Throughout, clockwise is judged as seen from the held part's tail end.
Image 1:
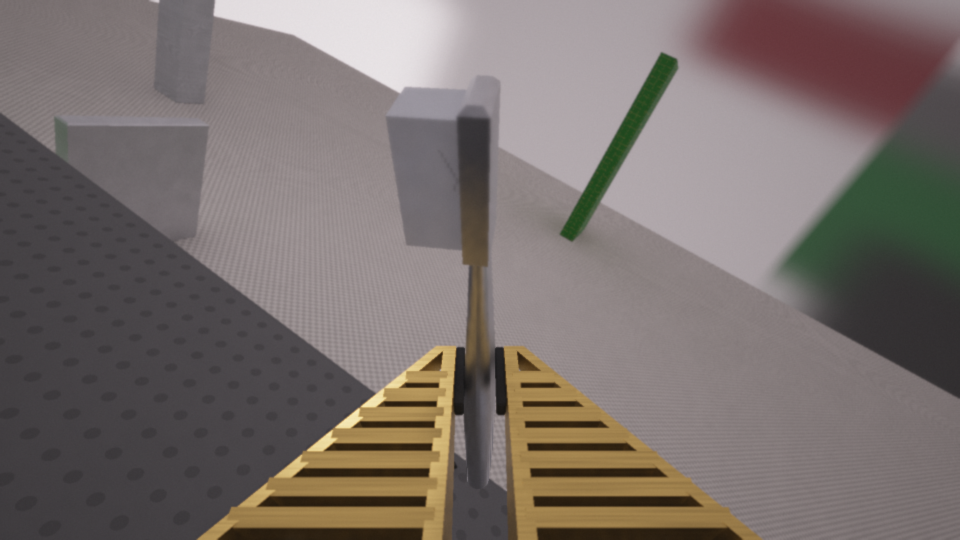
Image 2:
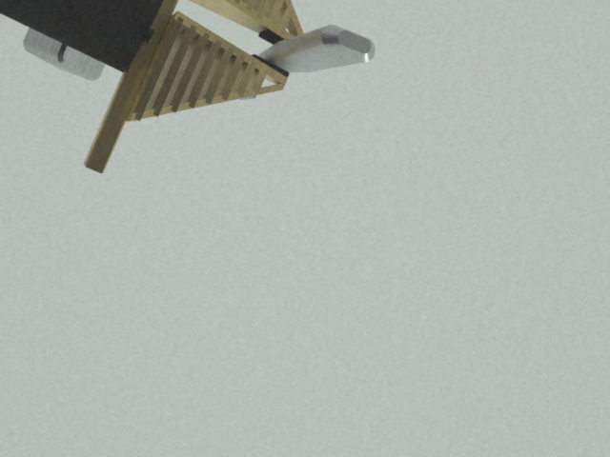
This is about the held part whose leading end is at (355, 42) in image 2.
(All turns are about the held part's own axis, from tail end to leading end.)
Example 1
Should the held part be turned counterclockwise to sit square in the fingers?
yes
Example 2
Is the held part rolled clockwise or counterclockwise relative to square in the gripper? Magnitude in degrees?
8 degrees clockwise
